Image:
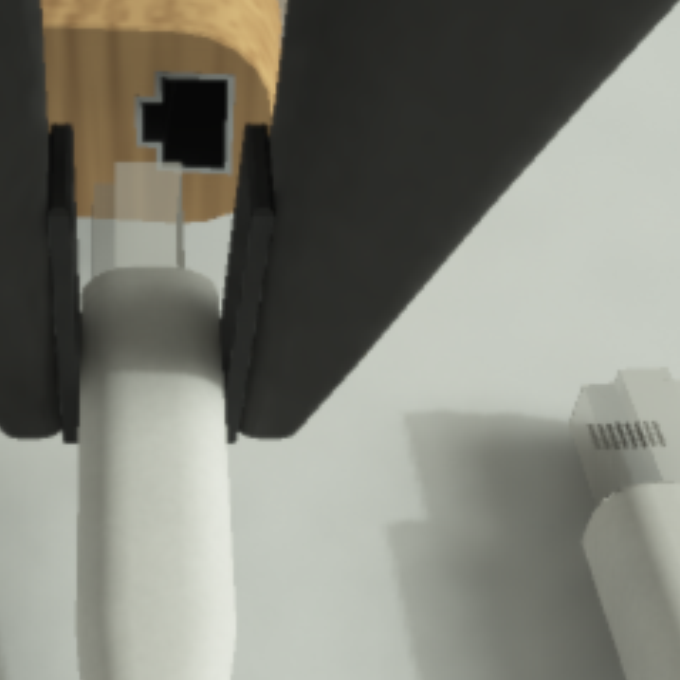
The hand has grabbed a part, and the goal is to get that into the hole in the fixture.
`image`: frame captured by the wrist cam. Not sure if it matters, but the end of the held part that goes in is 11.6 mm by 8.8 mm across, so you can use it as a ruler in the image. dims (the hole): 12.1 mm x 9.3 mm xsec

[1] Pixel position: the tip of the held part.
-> (146, 197)
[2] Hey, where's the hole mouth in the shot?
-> (194, 124)
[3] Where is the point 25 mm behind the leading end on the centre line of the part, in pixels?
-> (150, 404)
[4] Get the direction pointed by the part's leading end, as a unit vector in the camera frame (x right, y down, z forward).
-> [0.00, -0.85, 0.52]
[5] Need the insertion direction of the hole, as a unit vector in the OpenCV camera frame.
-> [0.13, -0.76, 0.64]
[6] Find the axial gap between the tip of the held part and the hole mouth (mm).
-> 12.2
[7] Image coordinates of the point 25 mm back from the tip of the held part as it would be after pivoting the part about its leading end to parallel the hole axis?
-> (116, 379)
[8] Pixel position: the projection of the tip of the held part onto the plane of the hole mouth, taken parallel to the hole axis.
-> (158, 124)
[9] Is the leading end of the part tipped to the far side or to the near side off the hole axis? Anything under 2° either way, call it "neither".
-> near side
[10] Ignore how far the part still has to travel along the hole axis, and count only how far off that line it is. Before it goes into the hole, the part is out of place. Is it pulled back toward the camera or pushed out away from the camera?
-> Pushed out
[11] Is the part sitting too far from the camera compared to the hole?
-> Yes
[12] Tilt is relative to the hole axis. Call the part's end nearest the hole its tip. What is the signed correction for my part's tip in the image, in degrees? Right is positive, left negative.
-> 8°
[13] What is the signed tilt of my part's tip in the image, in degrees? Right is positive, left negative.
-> -8°
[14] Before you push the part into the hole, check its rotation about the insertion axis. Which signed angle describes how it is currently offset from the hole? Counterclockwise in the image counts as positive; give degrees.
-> -3°
